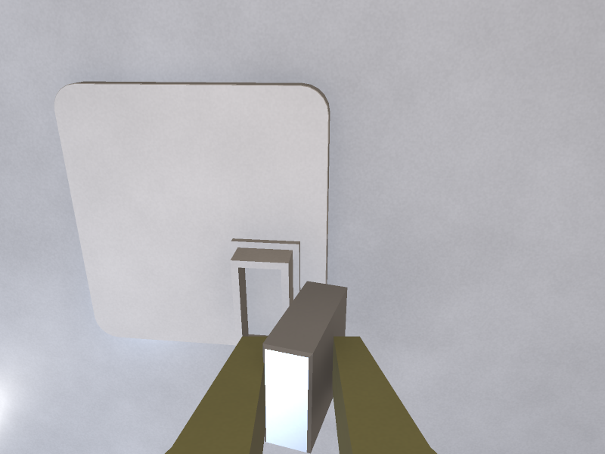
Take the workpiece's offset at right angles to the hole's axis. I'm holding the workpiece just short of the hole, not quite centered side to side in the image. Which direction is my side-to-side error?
Rightward.
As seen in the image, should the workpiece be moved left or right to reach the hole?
Left
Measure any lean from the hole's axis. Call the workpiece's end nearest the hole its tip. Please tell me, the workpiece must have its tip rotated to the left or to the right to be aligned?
To the left.
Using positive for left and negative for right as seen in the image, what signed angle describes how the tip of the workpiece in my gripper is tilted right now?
-11°
